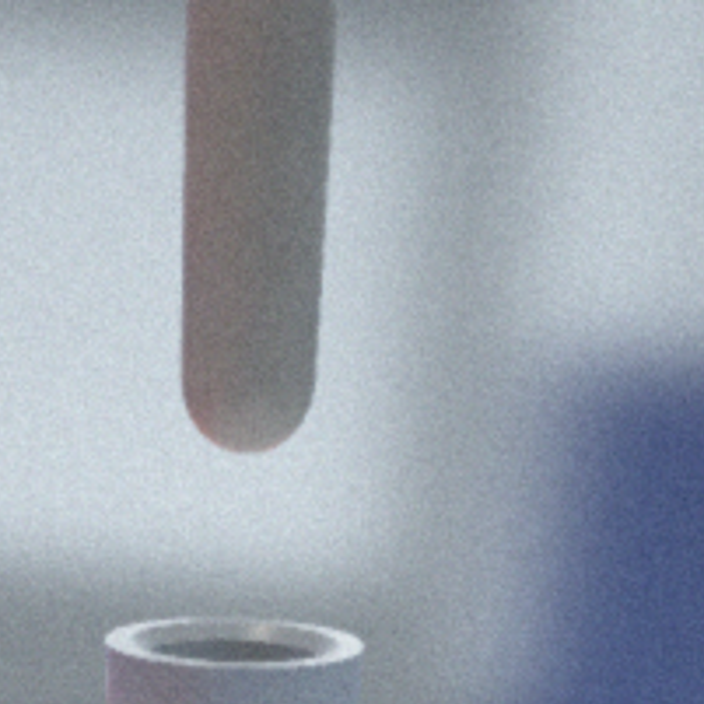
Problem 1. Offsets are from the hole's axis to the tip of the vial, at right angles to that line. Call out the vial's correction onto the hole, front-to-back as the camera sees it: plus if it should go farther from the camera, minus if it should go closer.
-32 mm
